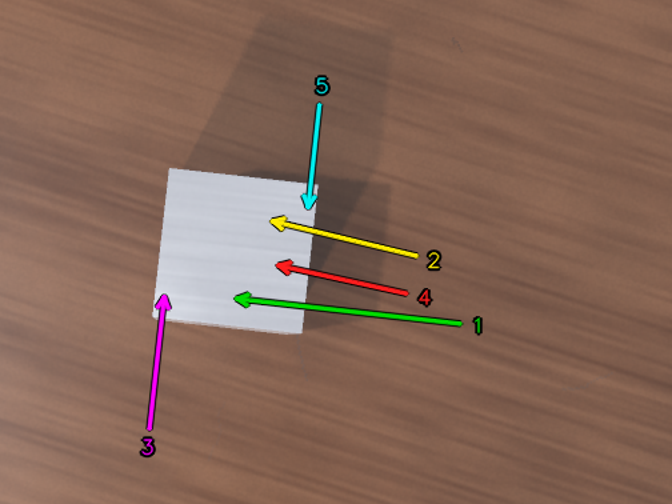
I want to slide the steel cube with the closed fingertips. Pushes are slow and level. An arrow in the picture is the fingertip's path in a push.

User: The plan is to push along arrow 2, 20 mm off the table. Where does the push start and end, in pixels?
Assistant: From [416, 255] to [272, 221]

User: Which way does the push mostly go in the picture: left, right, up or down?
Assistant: left

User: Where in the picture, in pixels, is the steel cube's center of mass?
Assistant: [231, 257]

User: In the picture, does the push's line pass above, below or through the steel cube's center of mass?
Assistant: Above it

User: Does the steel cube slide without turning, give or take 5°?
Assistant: No
